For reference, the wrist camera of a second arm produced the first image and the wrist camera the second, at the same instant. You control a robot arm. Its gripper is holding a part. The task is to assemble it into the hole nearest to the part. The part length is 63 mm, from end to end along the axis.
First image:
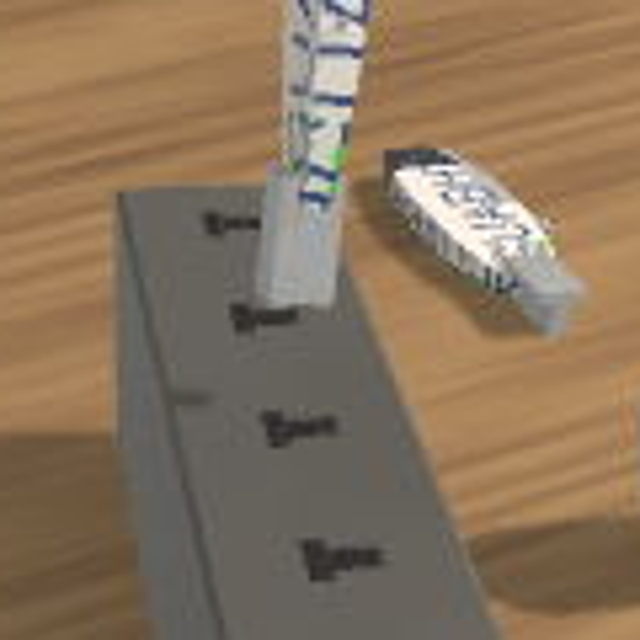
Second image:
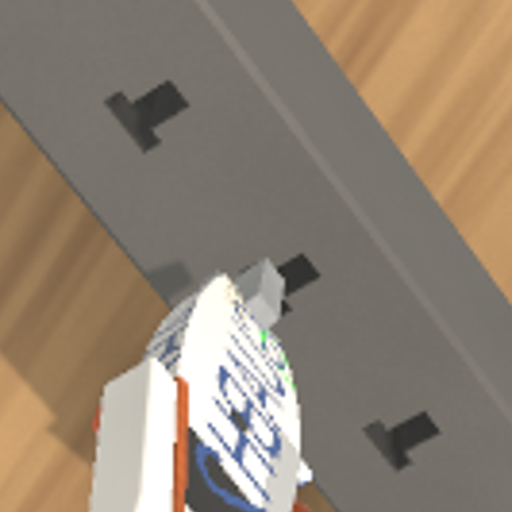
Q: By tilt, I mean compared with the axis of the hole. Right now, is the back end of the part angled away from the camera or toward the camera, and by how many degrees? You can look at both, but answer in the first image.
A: Away from the camera, 15 degrees
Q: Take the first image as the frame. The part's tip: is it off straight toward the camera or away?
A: Toward, by 15°.
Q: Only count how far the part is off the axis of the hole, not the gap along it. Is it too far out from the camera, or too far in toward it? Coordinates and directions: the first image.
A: Too far out from the camera, 7.2 mm.
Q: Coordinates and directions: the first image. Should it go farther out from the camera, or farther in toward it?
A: Farther in toward the camera, 7.2 mm.
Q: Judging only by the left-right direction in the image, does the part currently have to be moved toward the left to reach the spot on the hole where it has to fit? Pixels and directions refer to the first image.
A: No
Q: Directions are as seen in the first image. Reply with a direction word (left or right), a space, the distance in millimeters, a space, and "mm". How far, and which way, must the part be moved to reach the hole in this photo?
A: right 1.0 mm
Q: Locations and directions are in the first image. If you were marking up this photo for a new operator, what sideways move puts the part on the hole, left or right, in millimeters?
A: Right, 1.0 mm
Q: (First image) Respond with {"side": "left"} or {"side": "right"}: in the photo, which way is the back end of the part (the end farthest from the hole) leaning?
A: {"side": "right"}
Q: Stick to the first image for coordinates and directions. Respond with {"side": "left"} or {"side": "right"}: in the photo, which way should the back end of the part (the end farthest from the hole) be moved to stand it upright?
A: {"side": "left"}
